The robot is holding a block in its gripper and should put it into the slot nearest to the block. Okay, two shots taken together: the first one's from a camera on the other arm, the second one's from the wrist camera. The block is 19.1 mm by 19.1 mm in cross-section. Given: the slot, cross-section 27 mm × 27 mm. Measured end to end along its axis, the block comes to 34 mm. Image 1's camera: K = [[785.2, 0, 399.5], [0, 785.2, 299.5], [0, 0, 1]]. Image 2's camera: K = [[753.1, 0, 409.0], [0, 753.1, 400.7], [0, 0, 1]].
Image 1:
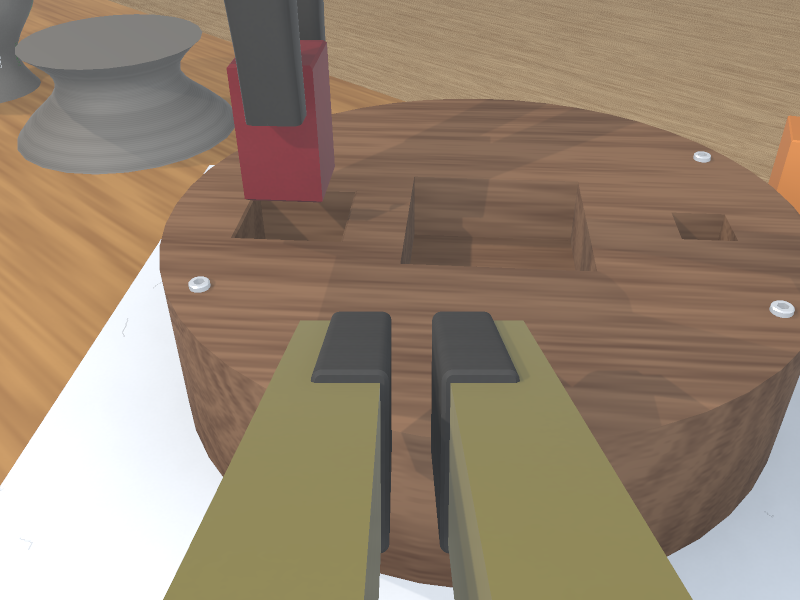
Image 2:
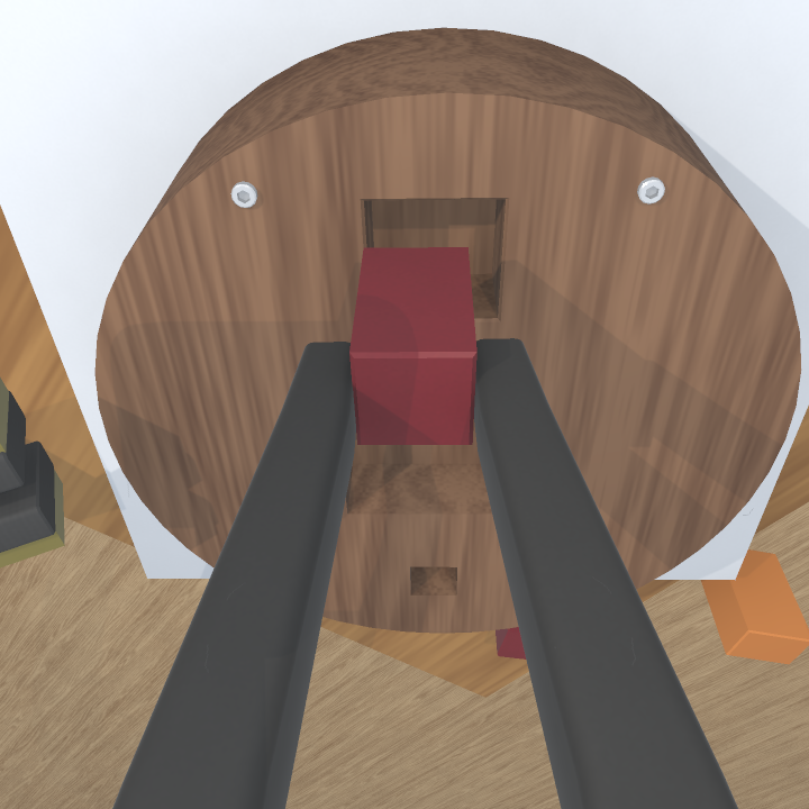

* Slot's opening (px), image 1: (297, 212)
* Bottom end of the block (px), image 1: (291, 184)
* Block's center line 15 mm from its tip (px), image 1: (286, 128)
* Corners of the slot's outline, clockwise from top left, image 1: (258, 187), (355, 190), (340, 240), (233, 236)
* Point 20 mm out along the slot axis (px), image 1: (290, 141)
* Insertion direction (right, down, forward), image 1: [0.01, 0.82, 0.58]
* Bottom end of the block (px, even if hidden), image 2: (416, 290)
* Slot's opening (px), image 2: (434, 264)
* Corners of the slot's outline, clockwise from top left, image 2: (363, 202), (506, 200), (497, 319), (371, 320)
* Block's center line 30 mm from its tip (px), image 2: (414, 389)
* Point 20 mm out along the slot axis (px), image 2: (435, 319)
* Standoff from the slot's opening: 9.9 mm
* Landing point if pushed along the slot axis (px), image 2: (417, 264)
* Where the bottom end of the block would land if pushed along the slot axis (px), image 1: (295, 218)

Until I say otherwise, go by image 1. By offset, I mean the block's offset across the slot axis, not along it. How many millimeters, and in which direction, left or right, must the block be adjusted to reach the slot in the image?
0.8 mm, right

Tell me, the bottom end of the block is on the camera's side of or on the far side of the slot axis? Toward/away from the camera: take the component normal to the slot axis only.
Camera's side

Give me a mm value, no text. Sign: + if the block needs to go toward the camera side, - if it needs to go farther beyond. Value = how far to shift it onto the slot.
-3.4

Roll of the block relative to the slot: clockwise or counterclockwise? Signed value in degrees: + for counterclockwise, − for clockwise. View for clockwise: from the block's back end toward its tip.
0
